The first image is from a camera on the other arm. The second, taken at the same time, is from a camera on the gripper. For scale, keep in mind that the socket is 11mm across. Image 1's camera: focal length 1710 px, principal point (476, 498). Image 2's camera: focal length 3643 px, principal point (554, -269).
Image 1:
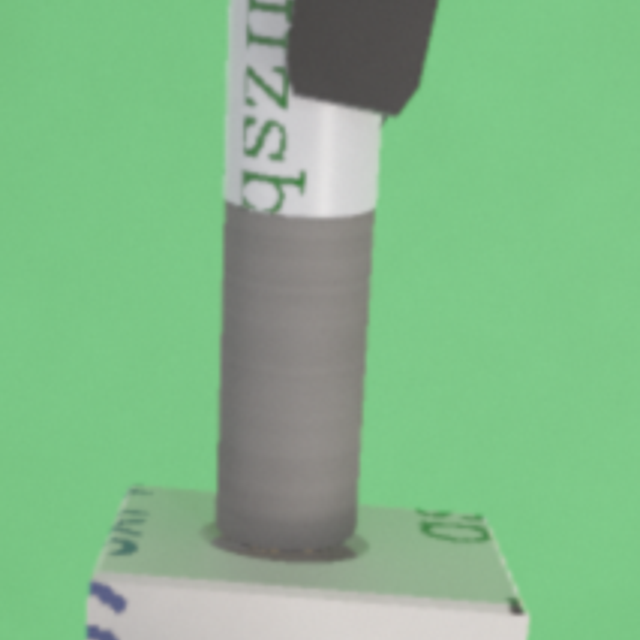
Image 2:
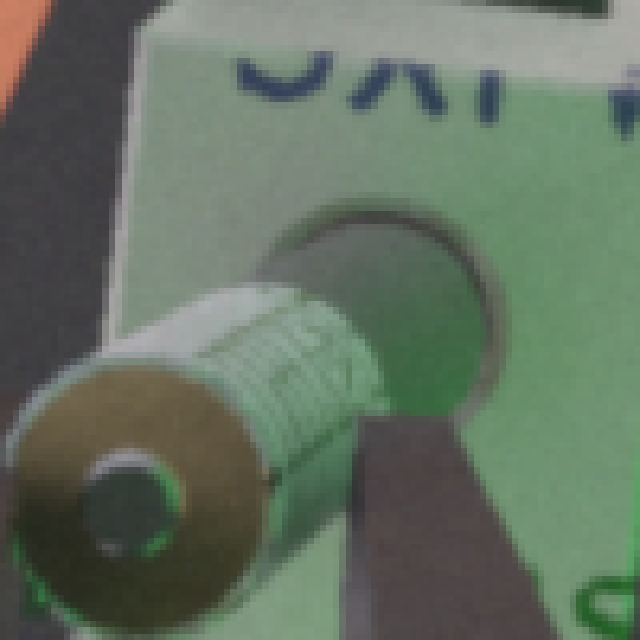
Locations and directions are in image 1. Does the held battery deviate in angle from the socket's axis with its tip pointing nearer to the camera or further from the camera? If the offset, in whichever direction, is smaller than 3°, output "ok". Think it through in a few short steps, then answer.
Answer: If it were straight, the held battery would be seen about 76° from end-on
It's seen about 68° from end-on
Its tail end leans 76 - 68 = 8° nearer to the camera, so its tip points further from the camera
Answer: Further
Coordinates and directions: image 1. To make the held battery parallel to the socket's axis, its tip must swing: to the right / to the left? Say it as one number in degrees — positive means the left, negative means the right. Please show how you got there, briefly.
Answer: Tip at (286, 528)
30 mm back along its center line: (303, 118)
If it were straight, that would be at (324, 115)
The difference has a component of 19.4 px to the left
At about 14.53 px/mm, that's 19.4 / 14.53 = 1.3 mm
Its tail end leans asin(1.3 / 30) = 2° that way, so its tip points to the right
Answer: 2
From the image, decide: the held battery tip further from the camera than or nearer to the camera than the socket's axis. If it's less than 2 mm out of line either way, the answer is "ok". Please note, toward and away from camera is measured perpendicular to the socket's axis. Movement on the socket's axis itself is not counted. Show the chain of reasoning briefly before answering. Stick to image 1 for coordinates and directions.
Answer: Tip at (286, 528), socket at (285, 539)
Gap along the axis ≈ 0.8 mm
Pushed straight in, it lands at (285, 538)
Its miss has a component of 0.4 px further from the camera
Scale that way ≈ 3.46 px/mm
Offset = 0.4 / 3.46 = 0.1 mm
Answer: ok
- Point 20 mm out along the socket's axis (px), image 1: (309, 269)
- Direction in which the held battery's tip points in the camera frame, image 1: [-0.08, 0.93, 0.35]
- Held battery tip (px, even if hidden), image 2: (378, 331)
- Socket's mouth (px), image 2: (377, 328)
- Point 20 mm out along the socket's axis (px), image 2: (344, 422)
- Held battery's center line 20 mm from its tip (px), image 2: (285, 396)
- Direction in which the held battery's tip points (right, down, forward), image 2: [0.15, 0.03, 0.99]
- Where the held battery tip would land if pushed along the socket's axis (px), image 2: (379, 328)
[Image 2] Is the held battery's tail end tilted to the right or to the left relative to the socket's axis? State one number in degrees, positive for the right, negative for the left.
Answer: -7
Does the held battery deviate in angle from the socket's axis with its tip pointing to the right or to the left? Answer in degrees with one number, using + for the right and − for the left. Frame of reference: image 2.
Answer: 7
